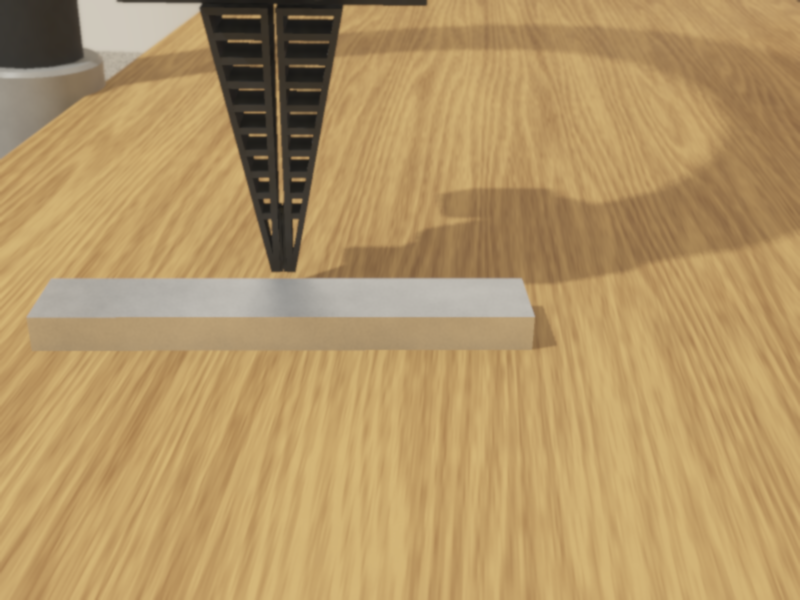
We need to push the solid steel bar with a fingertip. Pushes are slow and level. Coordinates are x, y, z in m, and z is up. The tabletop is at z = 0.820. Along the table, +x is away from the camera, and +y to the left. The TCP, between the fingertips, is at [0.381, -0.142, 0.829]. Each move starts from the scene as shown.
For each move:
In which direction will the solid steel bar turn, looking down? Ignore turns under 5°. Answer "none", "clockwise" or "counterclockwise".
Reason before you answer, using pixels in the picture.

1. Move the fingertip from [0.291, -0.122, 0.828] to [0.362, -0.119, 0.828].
Center of mass: [286, 313]
Path: [197, 382] to [222, 290]
Looking along the push, its line passes 0.027 m left of the center of mass.
Pushing on the left turns it clockwise.
Answer: clockwise

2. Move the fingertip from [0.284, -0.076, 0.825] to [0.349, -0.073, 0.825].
Center of mass: [286, 313]
Path: [54, 399] to [99, 310]
Looking along the push, its line passes 0.073 m left of the center of mass.
Pushing on the left turns it clockwise.
Answer: clockwise

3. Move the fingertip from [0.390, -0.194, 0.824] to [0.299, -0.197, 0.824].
Center of mass: [286, 313]
Path: [409, 272] to [421, 382]
Looking along the push, its line passes 0.049 m left of the center of mass.
Pushing on the left turns it clockwise.
Answer: clockwise

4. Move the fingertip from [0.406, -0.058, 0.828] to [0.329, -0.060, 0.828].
Center of mass: [286, 313]
Path: [98, 245] to [47, 327]
Looking along the push, its line passes 0.087 m right of the center of mass.
Pushing on the right turns it counterclockwise.
Answer: counterclockwise

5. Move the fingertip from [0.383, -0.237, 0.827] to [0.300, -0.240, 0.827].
Center of mass: [286, 313]
Path: [511, 276] to [544, 377]
Looking along the push, its line passes 0.092 m left of the center of mass.
Pushing on the left turns it clockwise.
Answer: clockwise
